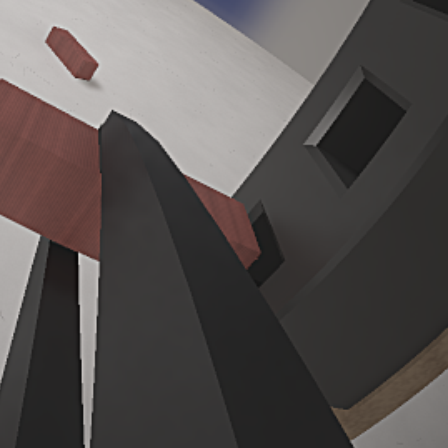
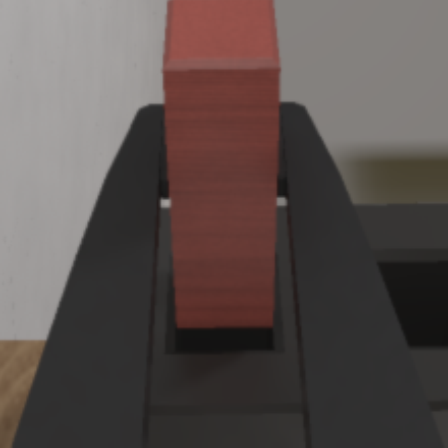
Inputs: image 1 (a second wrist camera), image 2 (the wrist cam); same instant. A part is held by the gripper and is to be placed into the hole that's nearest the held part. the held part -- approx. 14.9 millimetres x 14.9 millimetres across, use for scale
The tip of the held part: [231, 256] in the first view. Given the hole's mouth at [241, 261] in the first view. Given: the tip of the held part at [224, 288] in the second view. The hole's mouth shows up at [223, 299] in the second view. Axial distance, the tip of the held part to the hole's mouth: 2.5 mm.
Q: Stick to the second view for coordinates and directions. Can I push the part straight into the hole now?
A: Yes. It's lined up and straight, so slide it straight in.
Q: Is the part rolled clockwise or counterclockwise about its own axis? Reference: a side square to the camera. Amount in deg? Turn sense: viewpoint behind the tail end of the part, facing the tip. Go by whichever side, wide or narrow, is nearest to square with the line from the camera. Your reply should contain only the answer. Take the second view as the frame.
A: 0°
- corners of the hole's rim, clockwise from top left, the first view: [257, 208], [277, 260], [222, 315], [211, 261]
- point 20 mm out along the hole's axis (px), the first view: [154, 222]
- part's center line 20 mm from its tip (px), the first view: [142, 215]
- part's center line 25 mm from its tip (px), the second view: [222, 180]
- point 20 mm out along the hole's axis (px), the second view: [222, 215]
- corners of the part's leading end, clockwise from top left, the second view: [185, 255], [262, 254], [266, 324], [183, 325]
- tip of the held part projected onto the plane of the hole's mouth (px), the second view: [224, 298]
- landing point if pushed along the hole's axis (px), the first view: [241, 260]
